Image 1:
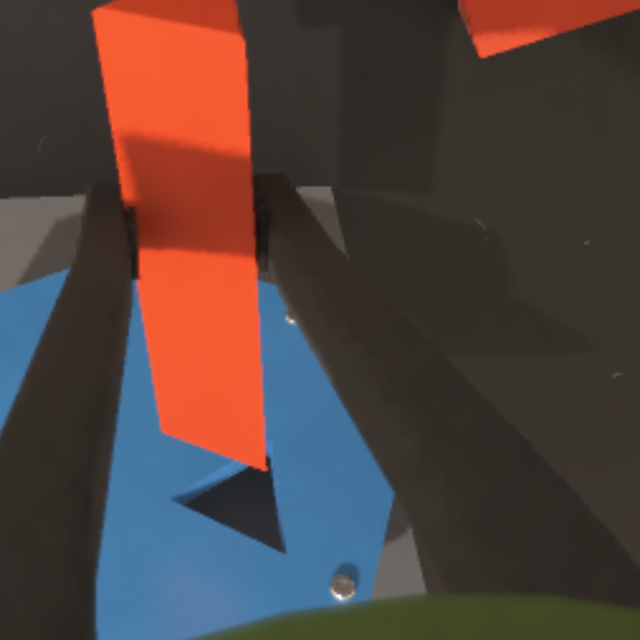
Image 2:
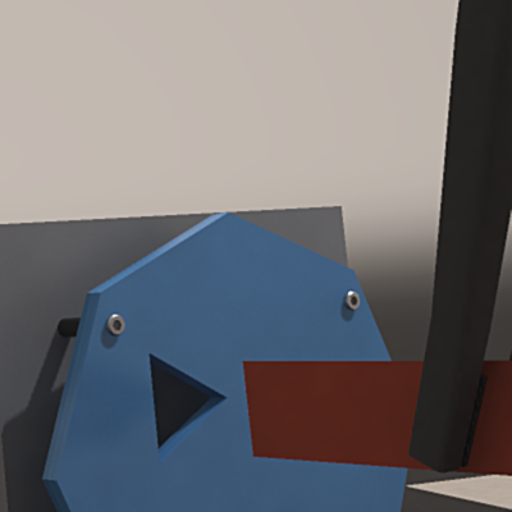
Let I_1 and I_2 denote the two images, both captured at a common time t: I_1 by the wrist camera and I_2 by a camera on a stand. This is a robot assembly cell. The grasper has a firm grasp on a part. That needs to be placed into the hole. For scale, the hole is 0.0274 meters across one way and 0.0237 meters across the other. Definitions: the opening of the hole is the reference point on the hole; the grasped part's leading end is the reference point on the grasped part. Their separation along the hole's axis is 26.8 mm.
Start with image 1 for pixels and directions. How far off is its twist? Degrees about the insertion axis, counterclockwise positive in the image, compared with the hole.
+2

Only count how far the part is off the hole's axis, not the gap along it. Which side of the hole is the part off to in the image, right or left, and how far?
Left, 4.1 mm

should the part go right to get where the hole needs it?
yes

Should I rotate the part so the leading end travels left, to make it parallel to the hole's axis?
yes

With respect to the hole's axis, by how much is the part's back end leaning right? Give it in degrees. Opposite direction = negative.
-5

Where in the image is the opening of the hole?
(241, 496)

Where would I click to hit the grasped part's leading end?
(226, 426)

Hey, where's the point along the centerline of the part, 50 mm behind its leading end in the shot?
(210, 256)

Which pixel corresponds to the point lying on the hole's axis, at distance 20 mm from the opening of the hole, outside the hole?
(245, 445)

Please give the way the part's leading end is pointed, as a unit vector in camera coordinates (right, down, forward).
[0.11, 0.74, 0.66]

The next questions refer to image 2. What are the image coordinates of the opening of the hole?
(179, 404)

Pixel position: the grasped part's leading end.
(265, 404)

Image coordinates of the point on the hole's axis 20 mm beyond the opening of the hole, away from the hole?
(232, 406)

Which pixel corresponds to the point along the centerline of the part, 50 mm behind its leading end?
(447, 410)

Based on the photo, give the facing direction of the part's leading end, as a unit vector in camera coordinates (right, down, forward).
[-0.57, 0.09, 0.81]

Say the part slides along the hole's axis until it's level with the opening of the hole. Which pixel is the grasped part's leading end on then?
(192, 402)

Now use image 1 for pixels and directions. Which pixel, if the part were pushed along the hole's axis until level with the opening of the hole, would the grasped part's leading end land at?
(222, 496)

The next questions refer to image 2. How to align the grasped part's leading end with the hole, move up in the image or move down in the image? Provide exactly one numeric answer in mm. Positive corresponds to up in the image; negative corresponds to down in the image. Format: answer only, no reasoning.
-0.5

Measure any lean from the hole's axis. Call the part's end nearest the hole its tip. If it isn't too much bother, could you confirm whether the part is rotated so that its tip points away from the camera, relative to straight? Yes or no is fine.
No
